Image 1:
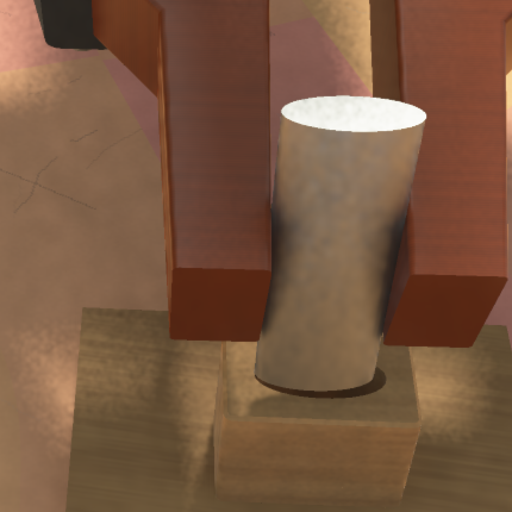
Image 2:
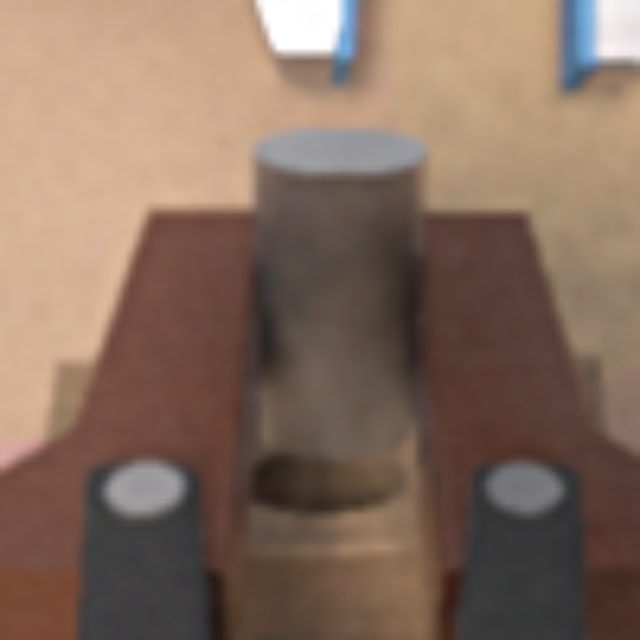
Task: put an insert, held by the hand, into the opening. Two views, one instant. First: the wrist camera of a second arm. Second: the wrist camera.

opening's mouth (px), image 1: (320, 375)
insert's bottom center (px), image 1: (314, 373)
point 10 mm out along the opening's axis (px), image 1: (332, 310)
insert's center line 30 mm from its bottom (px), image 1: (347, 157)
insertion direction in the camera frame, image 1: [-0.05, 0.69, 0.72]
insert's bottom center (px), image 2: (336, 435)
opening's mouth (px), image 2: (322, 480)
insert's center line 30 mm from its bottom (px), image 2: (339, 196)
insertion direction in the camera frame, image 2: [-0.03, 0.71, 0.71]
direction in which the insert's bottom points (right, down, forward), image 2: [-0.05, 0.73, 0.68]
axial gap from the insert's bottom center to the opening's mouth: 3.1 mm
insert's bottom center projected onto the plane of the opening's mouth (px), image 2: (337, 455)
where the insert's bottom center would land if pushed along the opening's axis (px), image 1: (310, 392)
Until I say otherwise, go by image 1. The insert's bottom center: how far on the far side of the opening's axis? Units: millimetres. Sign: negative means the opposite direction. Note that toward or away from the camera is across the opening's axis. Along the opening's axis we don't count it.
-2.7
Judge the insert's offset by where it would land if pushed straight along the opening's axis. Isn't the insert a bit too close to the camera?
Yes
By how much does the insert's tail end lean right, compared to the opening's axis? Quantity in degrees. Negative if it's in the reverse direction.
-1
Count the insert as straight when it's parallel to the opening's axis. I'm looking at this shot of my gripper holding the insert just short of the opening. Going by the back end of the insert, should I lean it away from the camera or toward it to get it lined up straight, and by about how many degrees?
Away from the camera, 2°
